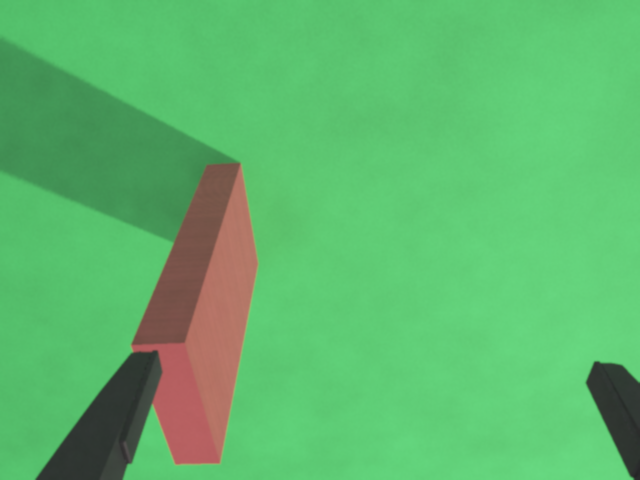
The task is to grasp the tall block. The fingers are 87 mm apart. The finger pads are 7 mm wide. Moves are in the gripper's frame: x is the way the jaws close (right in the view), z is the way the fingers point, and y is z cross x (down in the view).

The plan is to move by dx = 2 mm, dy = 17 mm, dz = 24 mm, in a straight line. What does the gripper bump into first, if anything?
The tall block
